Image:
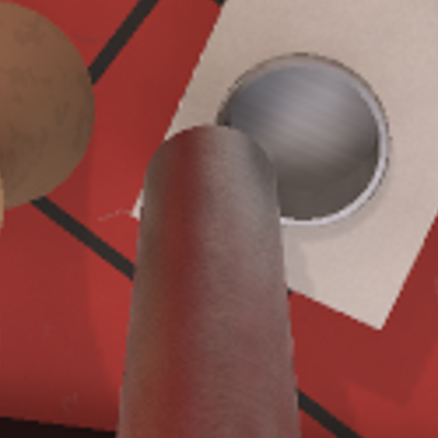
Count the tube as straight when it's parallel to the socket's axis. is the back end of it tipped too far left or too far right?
right

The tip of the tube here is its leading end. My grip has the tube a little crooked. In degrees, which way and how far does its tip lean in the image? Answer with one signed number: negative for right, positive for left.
6°

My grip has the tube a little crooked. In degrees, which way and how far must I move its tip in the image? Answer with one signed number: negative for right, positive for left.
-6°

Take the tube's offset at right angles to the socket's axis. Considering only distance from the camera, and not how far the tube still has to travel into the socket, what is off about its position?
It is too far from the camera

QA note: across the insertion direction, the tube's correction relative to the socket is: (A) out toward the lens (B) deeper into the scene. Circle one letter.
A

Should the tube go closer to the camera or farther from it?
Closer

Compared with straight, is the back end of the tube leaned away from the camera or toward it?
Away from the camera

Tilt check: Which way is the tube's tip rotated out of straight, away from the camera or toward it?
The tip is rotated 4° toward the camera.

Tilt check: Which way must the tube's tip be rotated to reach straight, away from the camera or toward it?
The tip must be rotated 4° away from the camera.

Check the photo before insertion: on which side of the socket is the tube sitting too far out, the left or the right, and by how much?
The left, 12 mm

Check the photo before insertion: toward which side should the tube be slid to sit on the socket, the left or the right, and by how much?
The right, 12 mm

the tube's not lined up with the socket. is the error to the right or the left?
to the left
